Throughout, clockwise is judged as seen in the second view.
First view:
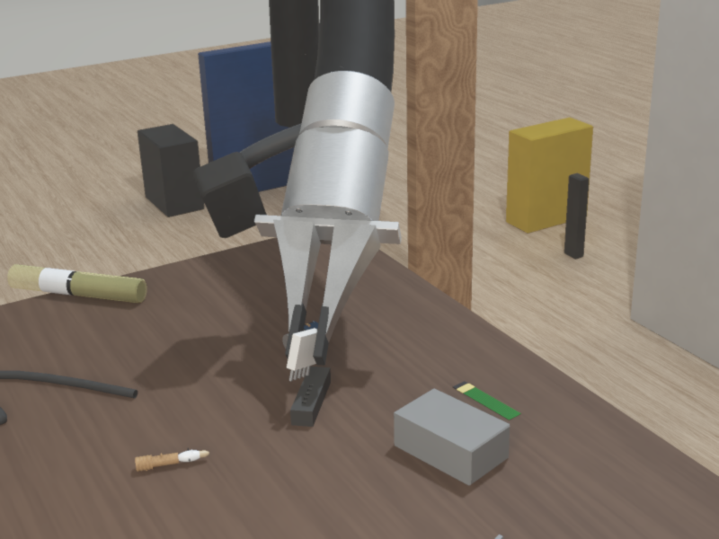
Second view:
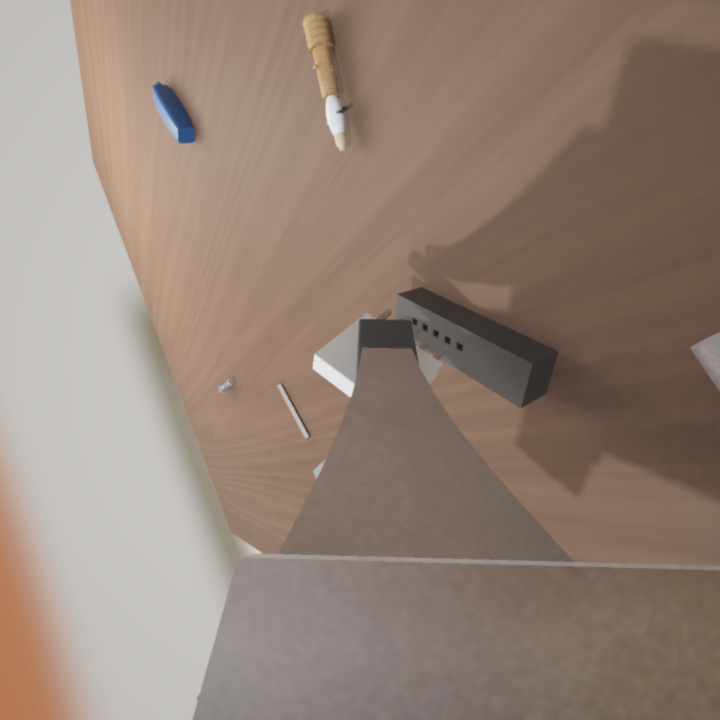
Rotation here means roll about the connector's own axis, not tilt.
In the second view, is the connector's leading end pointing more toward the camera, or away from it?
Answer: Away
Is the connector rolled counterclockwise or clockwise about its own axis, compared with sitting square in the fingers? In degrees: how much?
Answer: Clockwise, 18°
